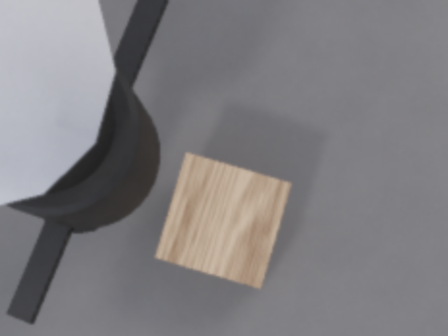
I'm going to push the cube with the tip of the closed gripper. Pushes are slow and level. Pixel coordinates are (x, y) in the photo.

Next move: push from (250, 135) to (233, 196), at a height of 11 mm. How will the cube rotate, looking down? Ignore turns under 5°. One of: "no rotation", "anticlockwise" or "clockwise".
no rotation
